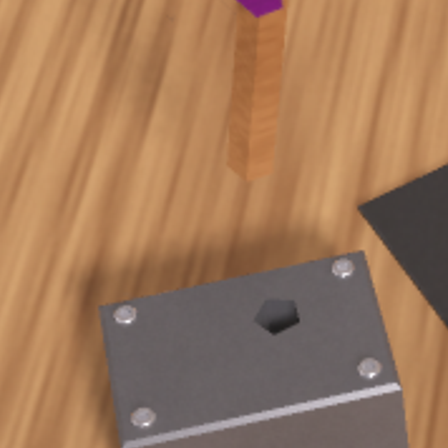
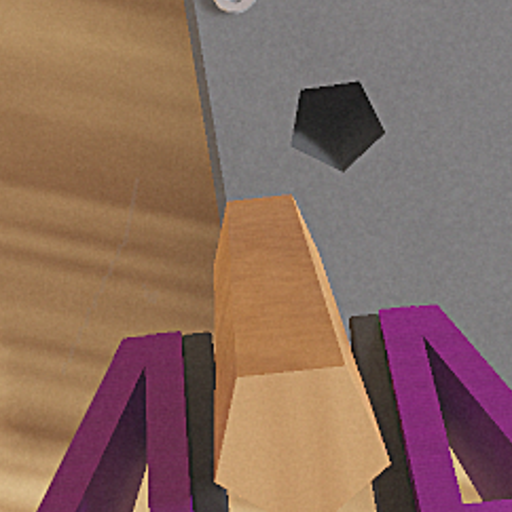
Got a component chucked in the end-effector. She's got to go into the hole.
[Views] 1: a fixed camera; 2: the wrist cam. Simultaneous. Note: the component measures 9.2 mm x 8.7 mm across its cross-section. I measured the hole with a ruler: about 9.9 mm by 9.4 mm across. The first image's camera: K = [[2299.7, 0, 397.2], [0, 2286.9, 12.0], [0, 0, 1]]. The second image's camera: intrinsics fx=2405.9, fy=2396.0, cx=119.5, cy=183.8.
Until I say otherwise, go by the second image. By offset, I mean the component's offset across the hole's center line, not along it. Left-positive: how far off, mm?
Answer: 6.8 mm
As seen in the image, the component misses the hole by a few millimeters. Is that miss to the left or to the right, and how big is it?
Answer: To the left, 6.8 mm
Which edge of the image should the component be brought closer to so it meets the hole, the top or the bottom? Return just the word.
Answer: top
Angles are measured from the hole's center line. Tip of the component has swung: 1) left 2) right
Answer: 1
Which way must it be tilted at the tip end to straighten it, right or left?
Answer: right
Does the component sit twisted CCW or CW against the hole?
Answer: It sits twisted 2° CW.
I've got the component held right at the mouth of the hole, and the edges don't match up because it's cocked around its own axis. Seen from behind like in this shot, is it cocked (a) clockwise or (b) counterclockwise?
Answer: a
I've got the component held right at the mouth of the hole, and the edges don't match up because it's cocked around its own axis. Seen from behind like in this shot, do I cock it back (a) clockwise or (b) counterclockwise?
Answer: b
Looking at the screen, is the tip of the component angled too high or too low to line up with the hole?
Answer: Too low
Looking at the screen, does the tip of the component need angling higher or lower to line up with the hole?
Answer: Higher
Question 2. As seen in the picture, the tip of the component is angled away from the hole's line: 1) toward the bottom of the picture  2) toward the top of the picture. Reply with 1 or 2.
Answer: 1
